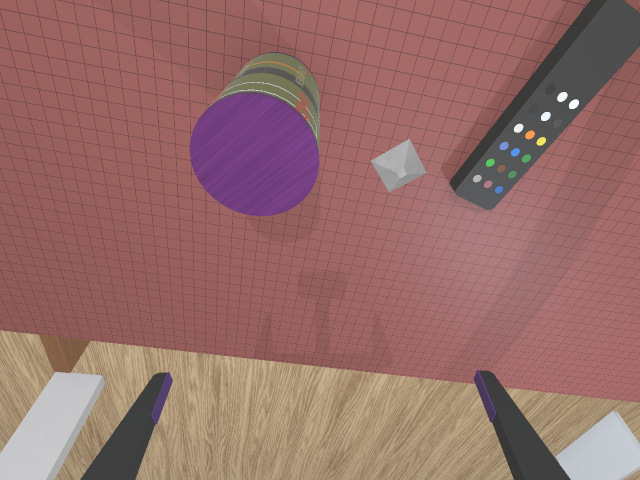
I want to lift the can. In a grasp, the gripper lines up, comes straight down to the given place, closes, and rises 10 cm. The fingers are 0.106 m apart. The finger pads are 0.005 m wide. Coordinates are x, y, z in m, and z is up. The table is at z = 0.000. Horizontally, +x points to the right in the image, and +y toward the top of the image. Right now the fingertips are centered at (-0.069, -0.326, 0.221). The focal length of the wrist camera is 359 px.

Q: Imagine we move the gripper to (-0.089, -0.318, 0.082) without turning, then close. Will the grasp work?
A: No

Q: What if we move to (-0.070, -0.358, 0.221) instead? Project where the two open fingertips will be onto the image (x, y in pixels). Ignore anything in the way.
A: (188, 423) and (453, 421)

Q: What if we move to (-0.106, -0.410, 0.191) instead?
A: (159, 416) and (350, 415)

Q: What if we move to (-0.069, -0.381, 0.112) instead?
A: (244, 280) and (398, 279)

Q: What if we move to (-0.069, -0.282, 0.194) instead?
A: (166, 227) and (479, 225)
